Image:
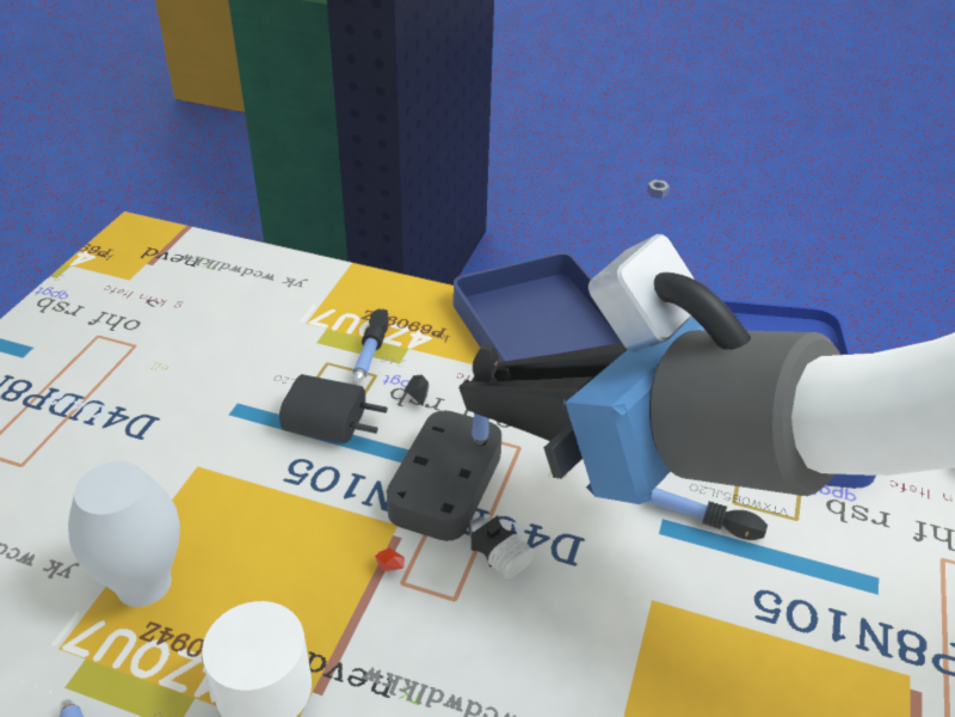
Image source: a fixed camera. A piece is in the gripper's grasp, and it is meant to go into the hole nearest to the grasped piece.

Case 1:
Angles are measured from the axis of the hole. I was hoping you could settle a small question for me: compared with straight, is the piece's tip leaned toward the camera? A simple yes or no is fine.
Yes

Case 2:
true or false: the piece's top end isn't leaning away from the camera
false

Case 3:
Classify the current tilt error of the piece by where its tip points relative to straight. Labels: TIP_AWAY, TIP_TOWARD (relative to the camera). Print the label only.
TIP_TOWARD

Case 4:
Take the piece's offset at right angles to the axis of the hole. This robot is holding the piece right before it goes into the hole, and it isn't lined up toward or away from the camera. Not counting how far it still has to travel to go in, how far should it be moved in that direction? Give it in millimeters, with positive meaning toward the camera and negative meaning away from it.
-3.9 mm

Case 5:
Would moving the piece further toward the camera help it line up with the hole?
No

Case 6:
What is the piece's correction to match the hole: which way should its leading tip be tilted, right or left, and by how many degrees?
Right, 2 degrees

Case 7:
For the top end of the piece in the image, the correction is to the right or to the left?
left
